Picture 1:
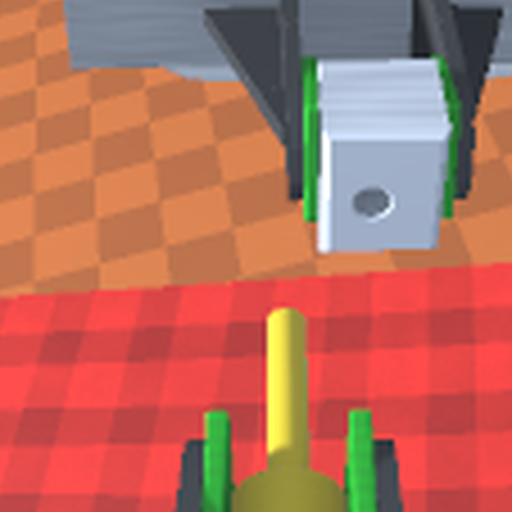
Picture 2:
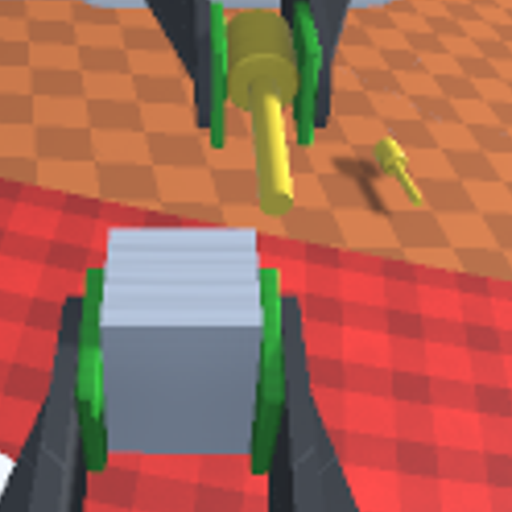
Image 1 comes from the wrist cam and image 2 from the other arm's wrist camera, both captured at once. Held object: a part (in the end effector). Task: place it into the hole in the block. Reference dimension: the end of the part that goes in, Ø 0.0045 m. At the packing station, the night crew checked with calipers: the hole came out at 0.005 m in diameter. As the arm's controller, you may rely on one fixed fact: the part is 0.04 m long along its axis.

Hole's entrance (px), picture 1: [372, 203]
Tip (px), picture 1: [286, 322]
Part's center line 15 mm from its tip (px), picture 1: [287, 418]
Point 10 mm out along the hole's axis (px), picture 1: [377, 258]
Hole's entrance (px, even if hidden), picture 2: [193, 296]
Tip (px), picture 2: [276, 204]
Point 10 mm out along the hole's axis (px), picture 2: [193, 241]
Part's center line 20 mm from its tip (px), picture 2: [265, 110]
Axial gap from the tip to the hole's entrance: 19 mm
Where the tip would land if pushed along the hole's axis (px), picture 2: [287, 304]
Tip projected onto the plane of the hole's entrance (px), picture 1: [285, 212]
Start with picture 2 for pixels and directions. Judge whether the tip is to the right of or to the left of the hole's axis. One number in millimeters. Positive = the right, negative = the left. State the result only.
11
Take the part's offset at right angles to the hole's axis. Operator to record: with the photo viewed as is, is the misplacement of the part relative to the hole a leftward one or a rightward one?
Rightward
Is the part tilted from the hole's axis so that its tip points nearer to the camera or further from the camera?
Further
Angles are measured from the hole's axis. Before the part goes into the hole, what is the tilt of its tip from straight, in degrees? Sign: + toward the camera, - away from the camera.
-5.2°
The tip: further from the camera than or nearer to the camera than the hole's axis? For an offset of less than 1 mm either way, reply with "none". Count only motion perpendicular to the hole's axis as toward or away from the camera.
Further
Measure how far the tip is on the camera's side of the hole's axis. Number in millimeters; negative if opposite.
-2
